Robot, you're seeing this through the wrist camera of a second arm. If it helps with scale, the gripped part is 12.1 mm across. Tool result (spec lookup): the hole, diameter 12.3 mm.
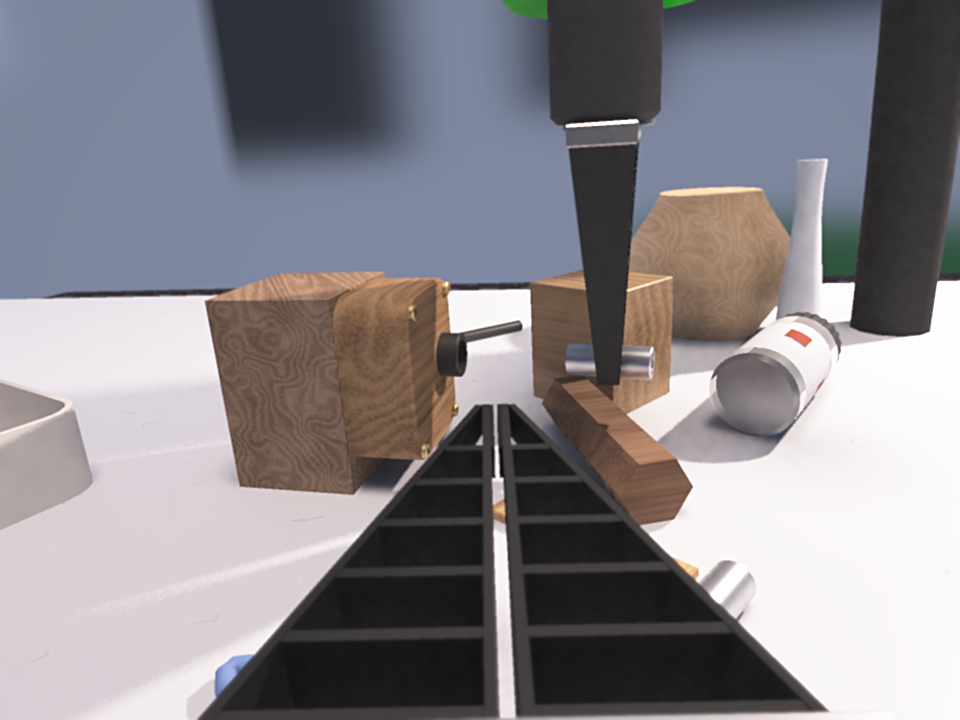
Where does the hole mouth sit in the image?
[462, 354]
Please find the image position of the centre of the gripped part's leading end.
[569, 358]
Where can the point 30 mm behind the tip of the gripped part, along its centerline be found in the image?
[650, 363]
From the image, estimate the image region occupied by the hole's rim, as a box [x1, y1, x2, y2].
[458, 339, 466, 370]
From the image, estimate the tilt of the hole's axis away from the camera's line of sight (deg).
74°
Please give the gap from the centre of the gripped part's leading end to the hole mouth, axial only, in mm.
42.2 mm
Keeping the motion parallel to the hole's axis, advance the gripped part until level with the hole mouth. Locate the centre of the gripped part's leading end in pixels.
[462, 356]
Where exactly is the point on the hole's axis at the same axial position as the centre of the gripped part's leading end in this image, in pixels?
[569, 356]
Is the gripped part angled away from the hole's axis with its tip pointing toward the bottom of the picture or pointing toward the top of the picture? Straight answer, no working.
up
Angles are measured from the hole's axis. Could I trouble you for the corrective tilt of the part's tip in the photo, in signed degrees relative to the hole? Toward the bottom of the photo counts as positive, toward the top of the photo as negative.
+2°
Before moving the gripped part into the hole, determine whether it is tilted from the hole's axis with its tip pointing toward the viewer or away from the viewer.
away
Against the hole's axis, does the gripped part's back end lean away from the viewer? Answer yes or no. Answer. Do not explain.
no
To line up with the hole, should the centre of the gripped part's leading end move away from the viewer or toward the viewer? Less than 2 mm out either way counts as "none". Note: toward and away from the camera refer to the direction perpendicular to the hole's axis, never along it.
none
